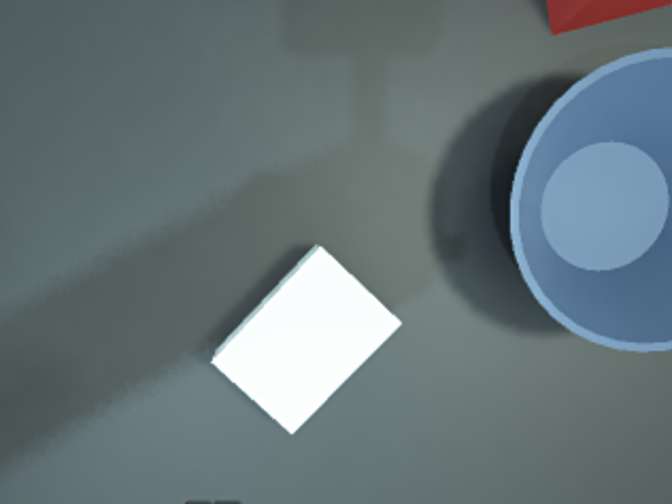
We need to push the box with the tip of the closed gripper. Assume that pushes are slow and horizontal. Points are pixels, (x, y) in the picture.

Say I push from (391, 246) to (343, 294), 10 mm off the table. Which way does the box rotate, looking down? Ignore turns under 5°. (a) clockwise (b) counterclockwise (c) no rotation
c
